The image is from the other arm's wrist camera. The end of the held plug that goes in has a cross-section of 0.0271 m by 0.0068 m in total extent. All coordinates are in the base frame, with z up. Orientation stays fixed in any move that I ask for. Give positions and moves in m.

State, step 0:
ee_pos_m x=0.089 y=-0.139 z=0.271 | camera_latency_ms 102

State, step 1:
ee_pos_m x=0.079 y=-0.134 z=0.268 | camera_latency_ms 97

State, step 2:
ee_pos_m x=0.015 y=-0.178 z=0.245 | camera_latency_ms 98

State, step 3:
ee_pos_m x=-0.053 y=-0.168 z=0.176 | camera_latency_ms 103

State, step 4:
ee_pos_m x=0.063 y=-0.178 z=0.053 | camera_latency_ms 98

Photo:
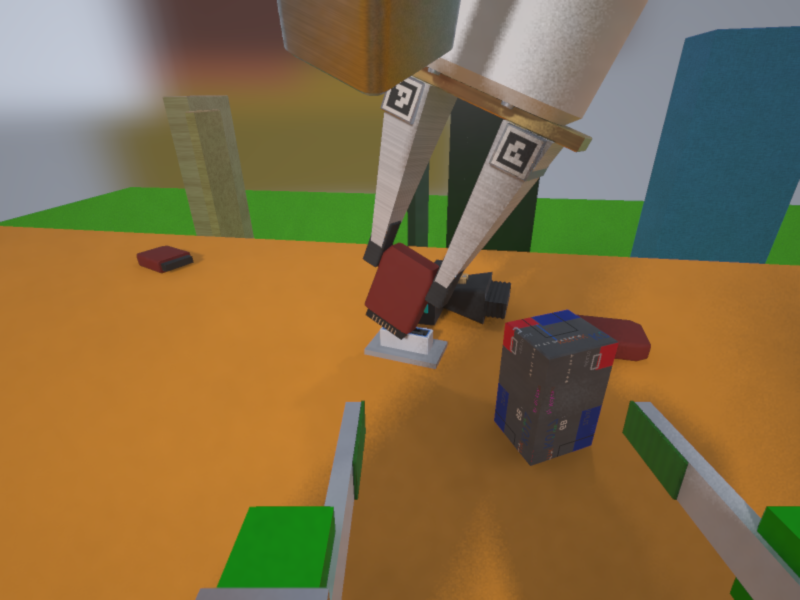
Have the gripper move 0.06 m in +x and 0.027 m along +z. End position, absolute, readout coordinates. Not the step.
x=0.123 y=-0.178 z=0.080
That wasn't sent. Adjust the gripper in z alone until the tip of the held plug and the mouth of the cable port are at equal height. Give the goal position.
x=0.063 y=-0.178 z=0.046
